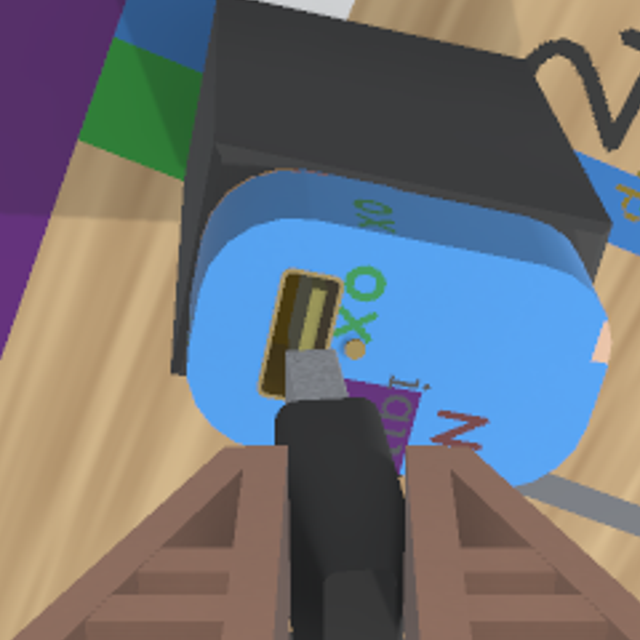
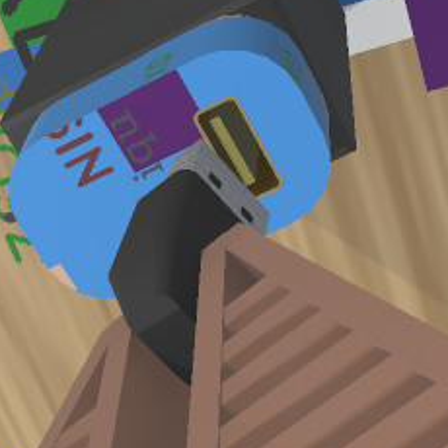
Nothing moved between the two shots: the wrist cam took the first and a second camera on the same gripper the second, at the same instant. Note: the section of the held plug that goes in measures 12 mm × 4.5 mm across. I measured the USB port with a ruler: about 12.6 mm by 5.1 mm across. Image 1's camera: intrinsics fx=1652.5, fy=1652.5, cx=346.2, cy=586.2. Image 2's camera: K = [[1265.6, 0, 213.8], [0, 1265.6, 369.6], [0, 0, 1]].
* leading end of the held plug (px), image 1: [311, 409]
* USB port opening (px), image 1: [299, 338]
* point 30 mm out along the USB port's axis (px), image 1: [313, 496]
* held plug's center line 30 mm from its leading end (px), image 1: [354, 603]
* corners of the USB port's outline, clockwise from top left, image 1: [287, 271], [341, 281], [312, 401], [260, 392]
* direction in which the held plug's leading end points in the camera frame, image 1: [-0.13, -0.57, 0.81]
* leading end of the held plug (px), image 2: [222, 186]
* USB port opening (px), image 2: [238, 151]
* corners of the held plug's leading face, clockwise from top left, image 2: [172, 159], [202, 136], [271, 213], [241, 234]
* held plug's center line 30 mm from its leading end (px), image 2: [182, 325]
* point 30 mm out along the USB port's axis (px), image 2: [225, 267]
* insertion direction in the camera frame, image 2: [0.06, -0.54, 0.84]
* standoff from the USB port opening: 12.0 mm
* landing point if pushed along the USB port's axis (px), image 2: [227, 145]
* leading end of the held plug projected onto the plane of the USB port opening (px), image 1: [305, 351]
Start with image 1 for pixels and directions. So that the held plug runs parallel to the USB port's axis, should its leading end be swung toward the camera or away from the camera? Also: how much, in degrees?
away, 2.0 deg
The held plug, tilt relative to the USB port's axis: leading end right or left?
left
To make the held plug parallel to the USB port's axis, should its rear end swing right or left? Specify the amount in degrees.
left, 3.8 deg
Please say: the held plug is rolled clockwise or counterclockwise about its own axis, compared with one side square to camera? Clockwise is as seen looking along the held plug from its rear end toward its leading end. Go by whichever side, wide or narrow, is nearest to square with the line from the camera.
clockwise
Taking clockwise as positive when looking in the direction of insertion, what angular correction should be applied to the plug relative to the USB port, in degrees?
12.9°
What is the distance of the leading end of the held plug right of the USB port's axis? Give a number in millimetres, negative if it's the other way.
0.5
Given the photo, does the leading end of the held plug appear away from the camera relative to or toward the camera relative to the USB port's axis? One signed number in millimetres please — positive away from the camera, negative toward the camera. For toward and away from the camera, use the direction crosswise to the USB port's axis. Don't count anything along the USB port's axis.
1.5
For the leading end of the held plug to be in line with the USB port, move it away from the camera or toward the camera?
toward
